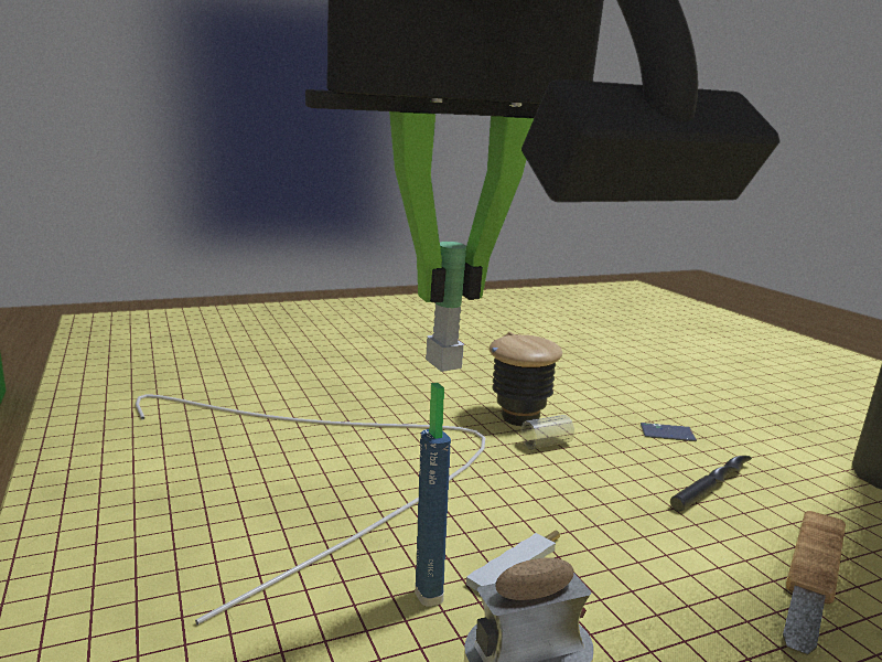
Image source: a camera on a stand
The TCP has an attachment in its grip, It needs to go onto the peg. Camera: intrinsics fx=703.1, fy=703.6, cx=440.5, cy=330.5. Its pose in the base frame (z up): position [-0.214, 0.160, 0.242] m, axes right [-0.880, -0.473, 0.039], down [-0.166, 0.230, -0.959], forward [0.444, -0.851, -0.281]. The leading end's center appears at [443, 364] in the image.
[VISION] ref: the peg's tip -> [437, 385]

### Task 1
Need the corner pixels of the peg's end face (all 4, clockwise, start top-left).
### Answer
[430, 383], [437, 382], [444, 387], [437, 388]
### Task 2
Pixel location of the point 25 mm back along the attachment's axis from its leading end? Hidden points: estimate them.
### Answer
[447, 312]
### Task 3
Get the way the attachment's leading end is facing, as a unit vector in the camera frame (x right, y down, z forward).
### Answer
[-0.07, 0.93, 0.35]
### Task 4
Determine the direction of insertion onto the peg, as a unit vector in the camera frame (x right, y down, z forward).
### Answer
[-0.04, 0.96, 0.28]
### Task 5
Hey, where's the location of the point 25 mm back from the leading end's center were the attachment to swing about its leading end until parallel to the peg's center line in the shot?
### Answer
[445, 310]
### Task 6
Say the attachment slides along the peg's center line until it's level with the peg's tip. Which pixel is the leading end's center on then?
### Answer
[442, 383]
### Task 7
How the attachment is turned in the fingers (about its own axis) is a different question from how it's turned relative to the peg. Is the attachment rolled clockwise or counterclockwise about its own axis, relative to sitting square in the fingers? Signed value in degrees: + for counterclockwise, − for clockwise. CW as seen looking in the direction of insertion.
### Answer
5
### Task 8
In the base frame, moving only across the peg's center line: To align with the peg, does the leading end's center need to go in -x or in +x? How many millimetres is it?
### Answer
1.0 mm +x
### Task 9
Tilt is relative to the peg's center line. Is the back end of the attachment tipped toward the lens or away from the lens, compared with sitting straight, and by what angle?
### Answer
Toward the lens, 4°
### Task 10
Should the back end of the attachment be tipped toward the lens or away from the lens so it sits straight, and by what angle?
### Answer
Away from the lens, 4°
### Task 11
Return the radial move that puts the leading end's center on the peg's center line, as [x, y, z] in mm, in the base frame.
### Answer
[1.0, 3.1, 0.0]
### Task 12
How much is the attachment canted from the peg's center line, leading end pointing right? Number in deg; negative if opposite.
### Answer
-2
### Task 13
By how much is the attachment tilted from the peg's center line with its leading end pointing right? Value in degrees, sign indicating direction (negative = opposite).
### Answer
-2
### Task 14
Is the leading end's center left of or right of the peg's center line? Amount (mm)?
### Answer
2.3 mm right
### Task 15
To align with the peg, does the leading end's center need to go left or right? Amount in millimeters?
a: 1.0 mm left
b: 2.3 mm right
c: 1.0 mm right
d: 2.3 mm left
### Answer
d
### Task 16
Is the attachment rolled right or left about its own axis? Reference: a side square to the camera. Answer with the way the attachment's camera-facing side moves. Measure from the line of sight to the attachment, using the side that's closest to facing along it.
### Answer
Right
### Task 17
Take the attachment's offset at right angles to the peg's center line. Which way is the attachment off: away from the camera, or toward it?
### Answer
away
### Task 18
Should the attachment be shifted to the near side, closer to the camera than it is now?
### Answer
Yes
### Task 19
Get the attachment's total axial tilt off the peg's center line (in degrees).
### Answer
5
